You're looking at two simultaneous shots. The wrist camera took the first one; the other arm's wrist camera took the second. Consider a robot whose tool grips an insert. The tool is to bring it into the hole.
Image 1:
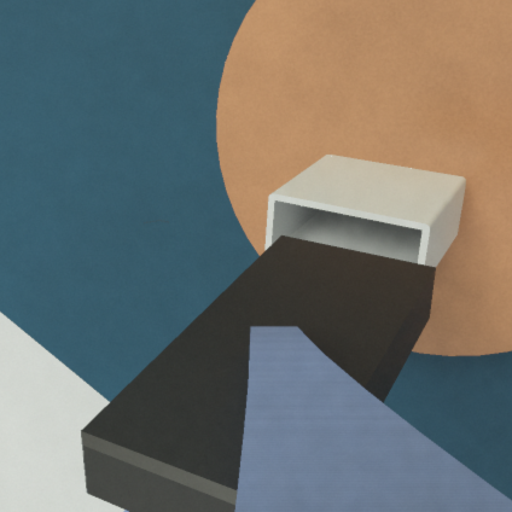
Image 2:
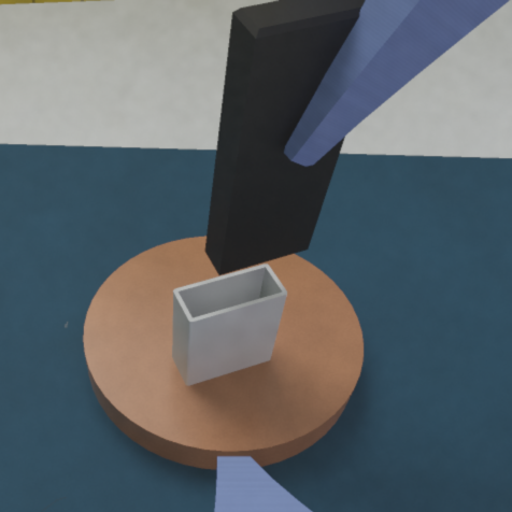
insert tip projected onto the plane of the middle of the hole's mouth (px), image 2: (250,285)
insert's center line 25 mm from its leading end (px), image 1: (309,332)
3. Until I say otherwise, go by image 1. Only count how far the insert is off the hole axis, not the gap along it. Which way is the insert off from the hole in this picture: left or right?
right
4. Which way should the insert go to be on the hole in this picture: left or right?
left
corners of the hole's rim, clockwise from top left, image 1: (274,200), (422,230), (414,286), (270,252)
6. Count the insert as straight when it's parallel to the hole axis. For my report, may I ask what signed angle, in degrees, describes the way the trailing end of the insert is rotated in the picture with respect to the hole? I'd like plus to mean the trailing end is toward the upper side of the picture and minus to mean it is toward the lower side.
-4°
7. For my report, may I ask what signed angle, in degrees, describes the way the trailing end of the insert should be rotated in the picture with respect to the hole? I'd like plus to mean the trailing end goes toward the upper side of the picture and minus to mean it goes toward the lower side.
+4°
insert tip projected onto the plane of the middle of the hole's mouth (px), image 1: (376,248)
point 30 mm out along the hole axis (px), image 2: (239,219)
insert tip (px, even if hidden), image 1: (355,272)
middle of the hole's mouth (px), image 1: (342,241)
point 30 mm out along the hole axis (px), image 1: (290,294)
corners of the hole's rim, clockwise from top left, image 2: (177,291), (265,267), (282,291), (192,318)
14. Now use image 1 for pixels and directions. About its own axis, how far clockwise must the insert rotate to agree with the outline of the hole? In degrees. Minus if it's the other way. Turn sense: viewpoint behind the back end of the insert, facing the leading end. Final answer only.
1
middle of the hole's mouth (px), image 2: (230,291)
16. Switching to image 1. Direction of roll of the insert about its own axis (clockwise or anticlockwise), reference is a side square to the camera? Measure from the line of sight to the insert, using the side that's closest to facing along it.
anticlockwise
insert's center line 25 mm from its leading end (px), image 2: (270,189)
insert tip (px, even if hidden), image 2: (255,253)
